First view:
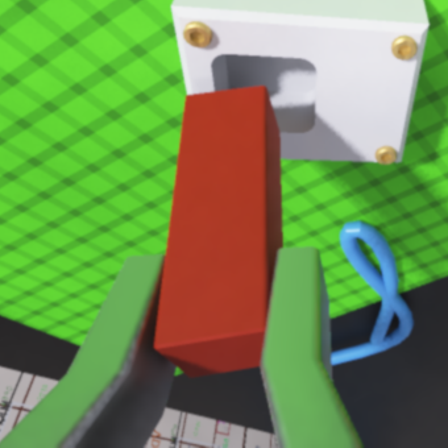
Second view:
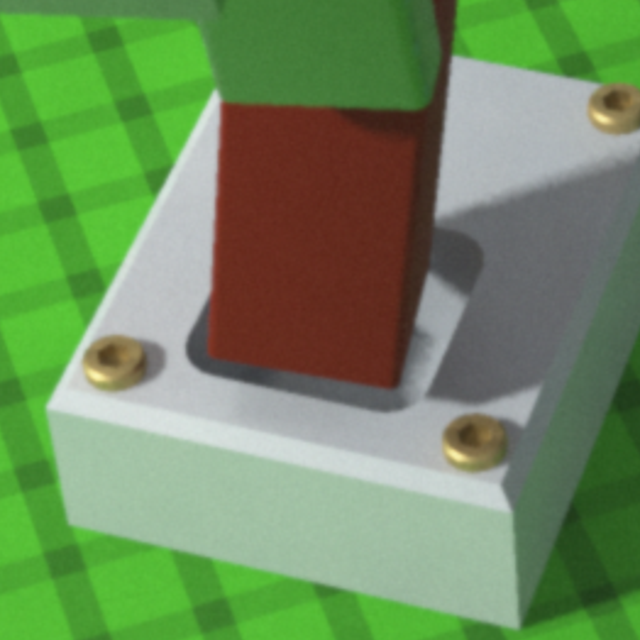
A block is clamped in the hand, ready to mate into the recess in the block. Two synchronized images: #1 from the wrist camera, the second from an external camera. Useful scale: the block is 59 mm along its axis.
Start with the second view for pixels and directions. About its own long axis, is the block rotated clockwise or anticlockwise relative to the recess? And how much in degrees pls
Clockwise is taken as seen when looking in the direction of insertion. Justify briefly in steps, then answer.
Across its tip, its midline runs from x=230, y=295 to x=409, y=326
Matched to the recess, that would run from x=234, y=285 to x=406, y=336
So it's rolled about 9° anticlockwise
=> 9 degrees anticlockwise

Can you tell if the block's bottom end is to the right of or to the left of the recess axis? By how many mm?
1.7 mm left

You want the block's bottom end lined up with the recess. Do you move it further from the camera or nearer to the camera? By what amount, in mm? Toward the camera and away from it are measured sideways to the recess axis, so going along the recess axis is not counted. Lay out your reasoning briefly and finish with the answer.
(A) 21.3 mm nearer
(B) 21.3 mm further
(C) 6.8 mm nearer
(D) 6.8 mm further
The second view: tip at x=319, y=311, recess at x=335, y=302
The first view: tip at x=235, y=115, recess at x=266, y=96
Let g be the gap along the axis, d the offset away from the second view's camera, and s the offset to the right in the second view
s ≈ -1.7 mm
In the second view it looks -0.7 mm out along the axis: 0.68 g + 0.73 d = -0.7
In the first view it looks 5.8 mm out along the axis: 0.65 g - 0.41 d + 0.64 s = 5.8
Solving: g = 6.3 mm, d = -6.8 mm
=> D

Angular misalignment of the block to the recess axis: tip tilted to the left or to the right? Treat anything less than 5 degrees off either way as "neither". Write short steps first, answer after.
Tip at x=319, y=311
20 mm back along its center line: x=332, y=160
If it were straight, that would be at x=304, y=167
The difference has a component of 28.7 px to the right
At about 10.56 px/mm, that's 28.7 / 10.56 = 2.7 mm
Its rear end leans asin(2.7 / 20) = 8° that way, so its tip points to the left
=> Left

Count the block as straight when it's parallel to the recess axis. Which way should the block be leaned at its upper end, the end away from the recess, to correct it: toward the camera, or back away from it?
Toward the camera

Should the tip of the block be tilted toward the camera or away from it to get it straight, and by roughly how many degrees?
Away from the camera, 2°

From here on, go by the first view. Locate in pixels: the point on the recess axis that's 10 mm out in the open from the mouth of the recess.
x=262, y=122

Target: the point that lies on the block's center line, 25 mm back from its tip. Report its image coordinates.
x=232, y=199

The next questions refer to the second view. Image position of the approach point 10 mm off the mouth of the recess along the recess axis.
x=328, y=233

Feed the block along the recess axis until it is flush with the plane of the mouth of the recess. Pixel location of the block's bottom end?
x=324, y=353

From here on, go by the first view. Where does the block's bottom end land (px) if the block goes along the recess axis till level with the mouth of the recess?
x=238, y=98
